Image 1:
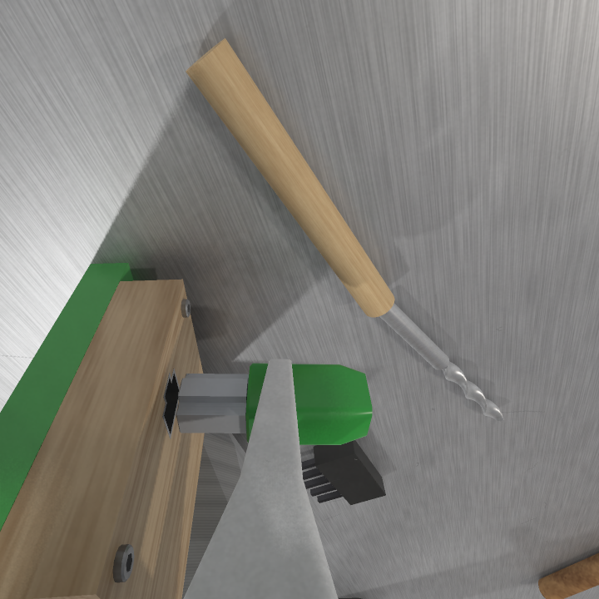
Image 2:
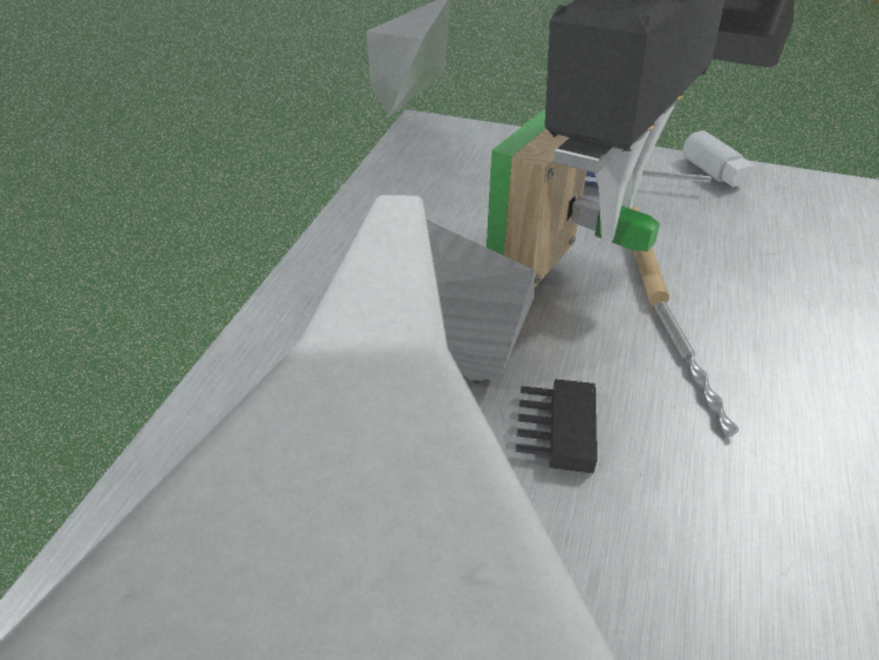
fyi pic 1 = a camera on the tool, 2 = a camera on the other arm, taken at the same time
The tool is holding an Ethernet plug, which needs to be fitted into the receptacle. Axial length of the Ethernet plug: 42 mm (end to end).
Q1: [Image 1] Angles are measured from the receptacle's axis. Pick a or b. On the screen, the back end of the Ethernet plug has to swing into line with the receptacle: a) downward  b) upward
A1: b
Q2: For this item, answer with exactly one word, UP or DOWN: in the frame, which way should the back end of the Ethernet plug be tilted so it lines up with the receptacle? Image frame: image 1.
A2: UP
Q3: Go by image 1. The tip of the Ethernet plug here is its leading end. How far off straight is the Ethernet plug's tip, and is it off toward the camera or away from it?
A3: 2°, toward the camera
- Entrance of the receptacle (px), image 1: x=172, y=402
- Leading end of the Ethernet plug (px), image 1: x=182, y=402
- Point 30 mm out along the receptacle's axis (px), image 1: x=303, y=396
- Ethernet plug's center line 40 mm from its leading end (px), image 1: x=355, y=403
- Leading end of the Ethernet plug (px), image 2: x=575, y=209
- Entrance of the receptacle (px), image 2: x=571, y=208
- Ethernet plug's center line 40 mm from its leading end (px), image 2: x=649, y=235
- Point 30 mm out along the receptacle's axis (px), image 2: x=626, y=227
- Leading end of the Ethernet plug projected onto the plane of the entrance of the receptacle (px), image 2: x=571, y=208
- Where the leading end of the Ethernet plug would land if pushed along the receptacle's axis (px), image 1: x=172, y=402
